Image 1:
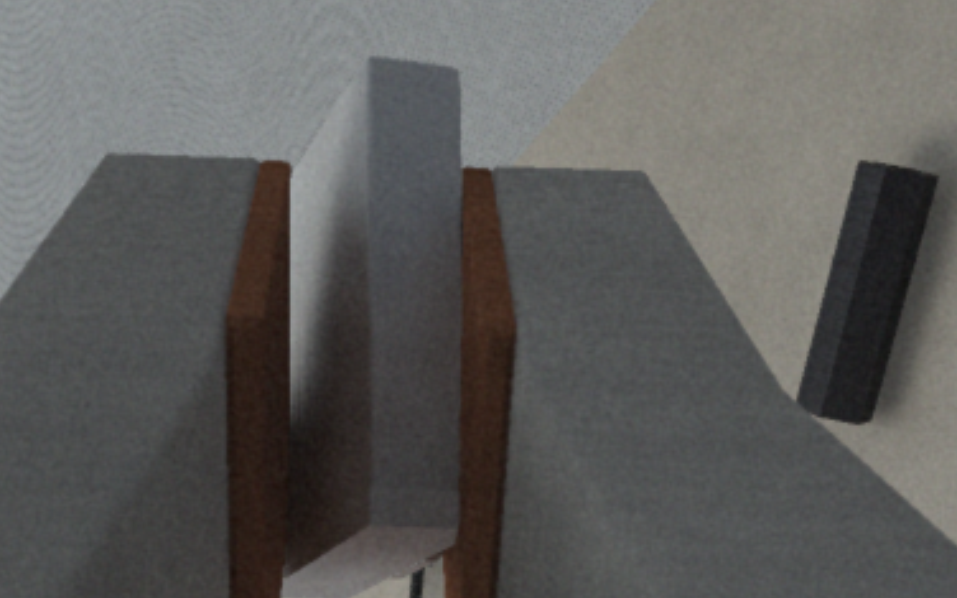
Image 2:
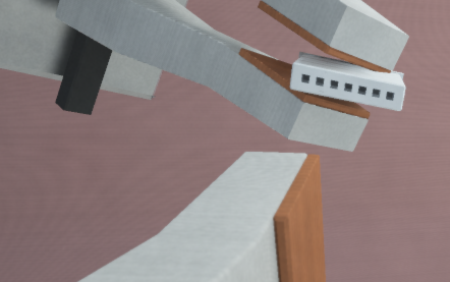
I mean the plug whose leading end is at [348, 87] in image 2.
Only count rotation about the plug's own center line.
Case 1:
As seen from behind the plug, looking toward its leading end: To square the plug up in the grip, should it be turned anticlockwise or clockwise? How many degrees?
anticlockwise, 16°

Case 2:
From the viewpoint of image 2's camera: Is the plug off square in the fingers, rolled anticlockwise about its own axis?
yes

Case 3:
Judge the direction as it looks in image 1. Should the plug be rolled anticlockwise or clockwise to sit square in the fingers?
anticlockwise
